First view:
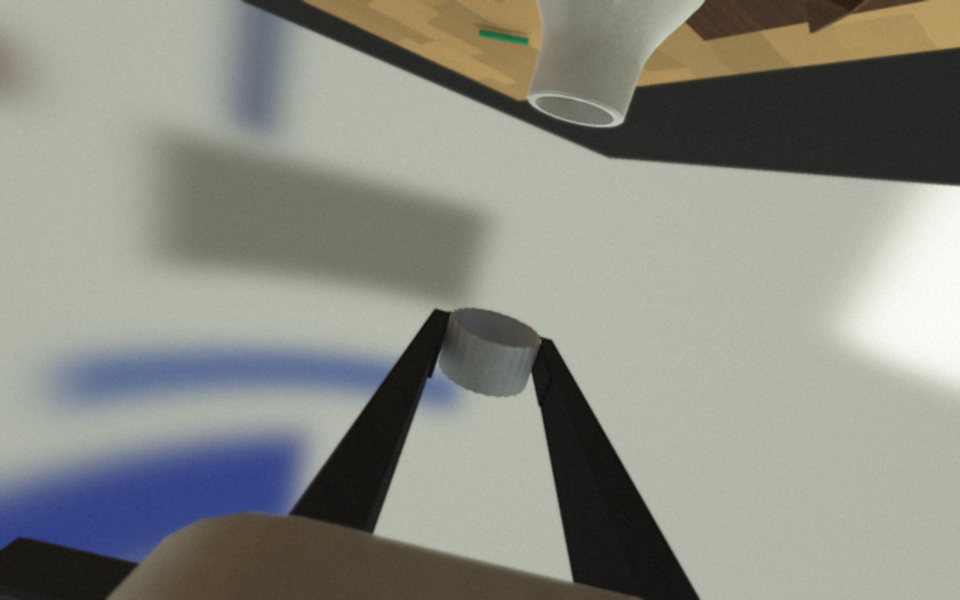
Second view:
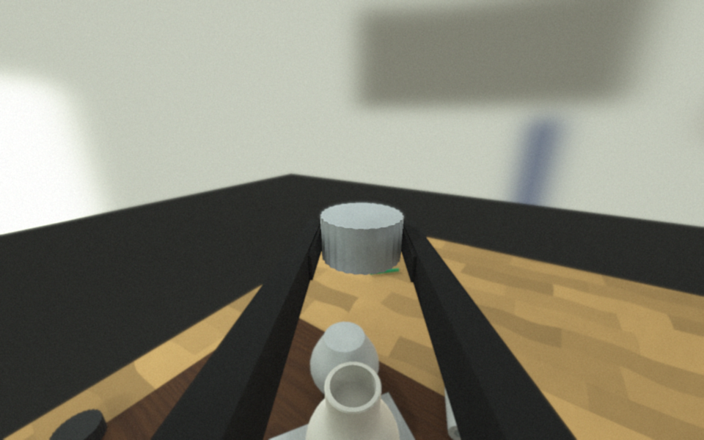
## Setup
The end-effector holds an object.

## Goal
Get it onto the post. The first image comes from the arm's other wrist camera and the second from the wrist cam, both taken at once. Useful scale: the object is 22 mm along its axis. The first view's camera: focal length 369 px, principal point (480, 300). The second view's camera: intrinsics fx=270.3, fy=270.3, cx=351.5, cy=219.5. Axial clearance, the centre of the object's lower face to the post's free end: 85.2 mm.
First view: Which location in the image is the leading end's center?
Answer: (495, 326)
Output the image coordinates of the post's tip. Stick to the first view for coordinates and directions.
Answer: (573, 111)
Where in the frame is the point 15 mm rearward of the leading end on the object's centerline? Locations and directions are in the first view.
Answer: (486, 357)
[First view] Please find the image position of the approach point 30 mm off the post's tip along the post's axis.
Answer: (546, 197)
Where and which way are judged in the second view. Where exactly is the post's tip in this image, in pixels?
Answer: (352, 384)
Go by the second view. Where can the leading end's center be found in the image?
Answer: (361, 254)
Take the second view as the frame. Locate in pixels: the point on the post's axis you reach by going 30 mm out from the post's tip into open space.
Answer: (353, 345)
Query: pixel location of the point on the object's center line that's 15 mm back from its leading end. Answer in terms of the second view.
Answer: (361, 226)
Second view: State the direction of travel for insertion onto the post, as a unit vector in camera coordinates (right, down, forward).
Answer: [0.00, 0.94, 0.34]
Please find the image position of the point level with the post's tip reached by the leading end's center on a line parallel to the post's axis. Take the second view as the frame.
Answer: (359, 378)
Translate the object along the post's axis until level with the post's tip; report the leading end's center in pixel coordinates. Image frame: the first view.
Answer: (560, 111)
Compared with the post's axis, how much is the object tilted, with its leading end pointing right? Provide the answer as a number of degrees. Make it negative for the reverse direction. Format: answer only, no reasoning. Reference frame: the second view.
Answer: 0
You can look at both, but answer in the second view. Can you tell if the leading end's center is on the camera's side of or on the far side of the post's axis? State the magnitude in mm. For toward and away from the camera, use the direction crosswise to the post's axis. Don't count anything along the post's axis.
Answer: 4.3 mm to the far side
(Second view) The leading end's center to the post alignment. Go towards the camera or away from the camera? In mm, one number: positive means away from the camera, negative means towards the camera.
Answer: -4.3
